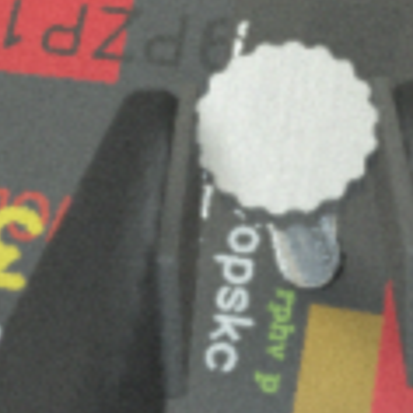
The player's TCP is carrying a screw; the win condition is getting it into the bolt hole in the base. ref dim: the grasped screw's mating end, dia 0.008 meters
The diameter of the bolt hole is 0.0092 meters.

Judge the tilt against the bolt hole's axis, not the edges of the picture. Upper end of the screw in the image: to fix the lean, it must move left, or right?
right

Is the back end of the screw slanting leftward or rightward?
It slants leftward.
